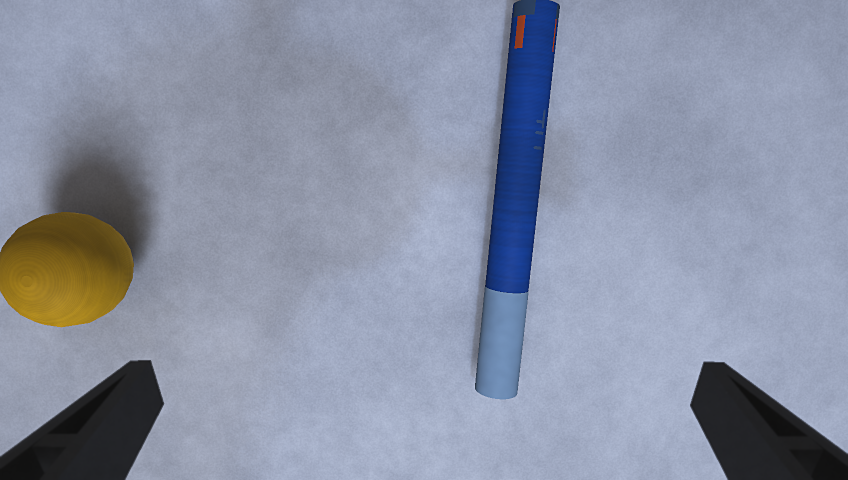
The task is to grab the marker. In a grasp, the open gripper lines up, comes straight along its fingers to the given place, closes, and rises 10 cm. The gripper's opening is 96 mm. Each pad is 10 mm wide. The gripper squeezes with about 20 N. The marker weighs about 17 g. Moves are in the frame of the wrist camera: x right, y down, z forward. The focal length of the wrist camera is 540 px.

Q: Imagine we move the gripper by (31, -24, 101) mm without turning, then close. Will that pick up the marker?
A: Yes
